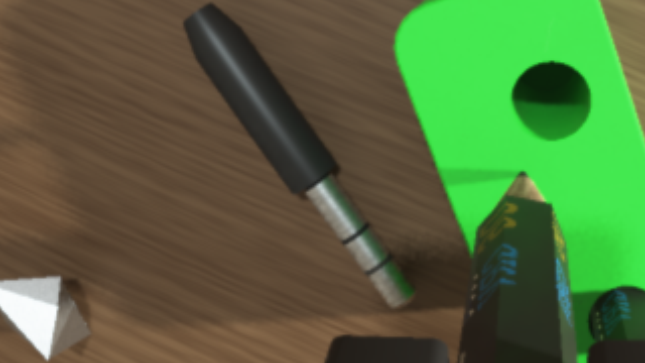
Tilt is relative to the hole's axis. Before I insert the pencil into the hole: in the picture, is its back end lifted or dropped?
Dropped
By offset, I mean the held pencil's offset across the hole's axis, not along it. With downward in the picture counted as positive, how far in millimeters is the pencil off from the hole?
+10.7 mm
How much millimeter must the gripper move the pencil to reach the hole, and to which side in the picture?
4.0 mm to the right
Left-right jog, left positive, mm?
-4.0 mm
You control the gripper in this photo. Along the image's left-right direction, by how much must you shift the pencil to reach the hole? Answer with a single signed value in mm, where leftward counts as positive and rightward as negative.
-4.0 mm
